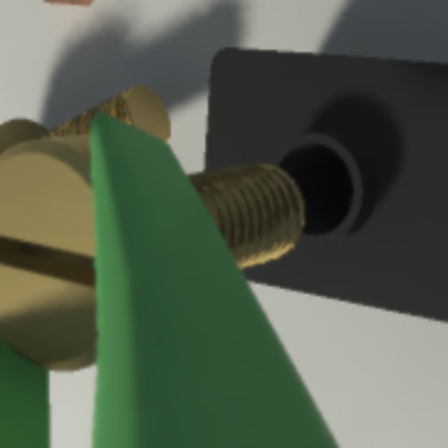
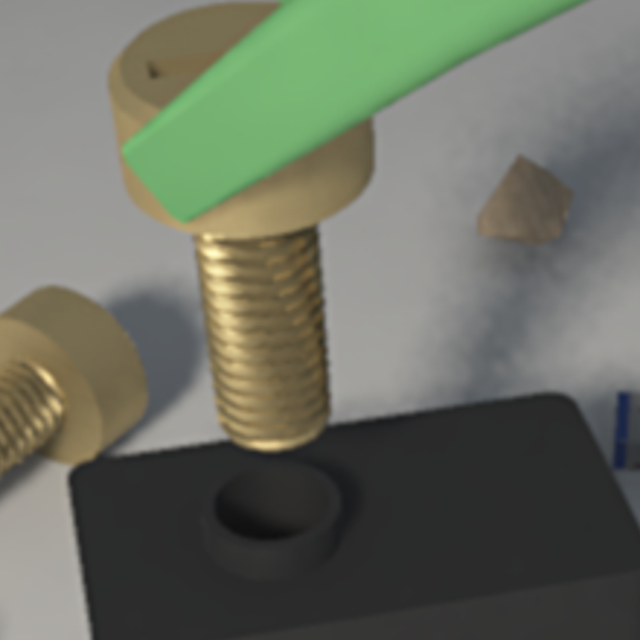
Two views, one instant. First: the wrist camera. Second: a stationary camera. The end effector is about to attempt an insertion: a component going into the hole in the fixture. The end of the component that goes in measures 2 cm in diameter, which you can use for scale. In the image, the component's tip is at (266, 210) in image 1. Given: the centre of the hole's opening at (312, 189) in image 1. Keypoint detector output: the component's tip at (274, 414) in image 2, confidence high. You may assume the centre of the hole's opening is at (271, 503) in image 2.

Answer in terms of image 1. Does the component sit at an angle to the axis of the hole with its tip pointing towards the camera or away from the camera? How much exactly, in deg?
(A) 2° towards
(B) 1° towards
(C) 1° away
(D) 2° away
A
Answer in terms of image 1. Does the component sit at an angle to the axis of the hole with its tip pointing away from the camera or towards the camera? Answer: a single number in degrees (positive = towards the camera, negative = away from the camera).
2
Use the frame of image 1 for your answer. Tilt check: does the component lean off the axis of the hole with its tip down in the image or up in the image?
up
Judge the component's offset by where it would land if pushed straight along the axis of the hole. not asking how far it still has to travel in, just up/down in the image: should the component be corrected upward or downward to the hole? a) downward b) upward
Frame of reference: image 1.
b
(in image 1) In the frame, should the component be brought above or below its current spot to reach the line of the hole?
Above
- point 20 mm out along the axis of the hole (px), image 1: (266, 194)
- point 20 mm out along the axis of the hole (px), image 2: (264, 413)
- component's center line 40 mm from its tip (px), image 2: (254, 214)
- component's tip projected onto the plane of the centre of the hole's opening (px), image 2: (282, 512)
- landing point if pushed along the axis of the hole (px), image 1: (317, 203)
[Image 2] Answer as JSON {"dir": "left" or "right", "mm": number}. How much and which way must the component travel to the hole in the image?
{"dir": "left", "mm": 1.8}
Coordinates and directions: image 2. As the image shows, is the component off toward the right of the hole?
Yes
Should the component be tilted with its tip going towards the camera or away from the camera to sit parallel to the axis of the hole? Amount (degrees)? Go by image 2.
towards, 3°
